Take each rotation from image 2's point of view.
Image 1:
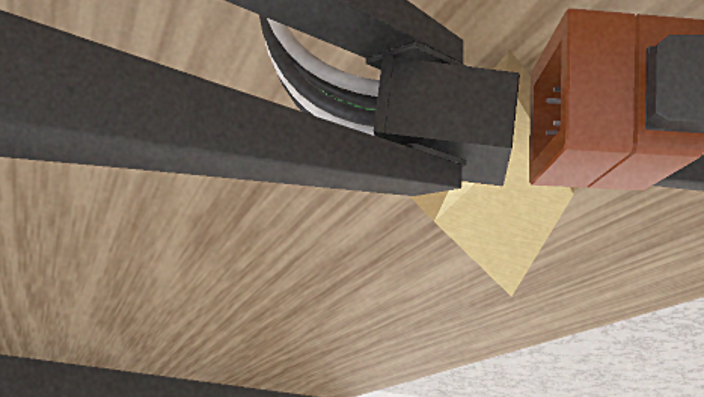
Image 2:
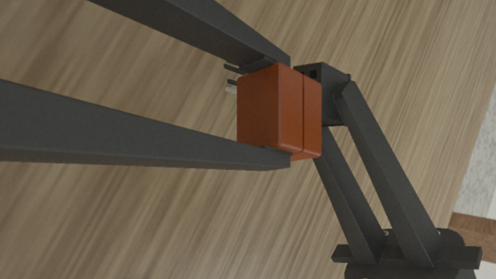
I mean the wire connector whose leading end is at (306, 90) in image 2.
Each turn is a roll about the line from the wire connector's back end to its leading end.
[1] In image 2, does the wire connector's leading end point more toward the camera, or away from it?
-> Toward

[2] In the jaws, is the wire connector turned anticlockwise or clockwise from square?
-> Clockwise
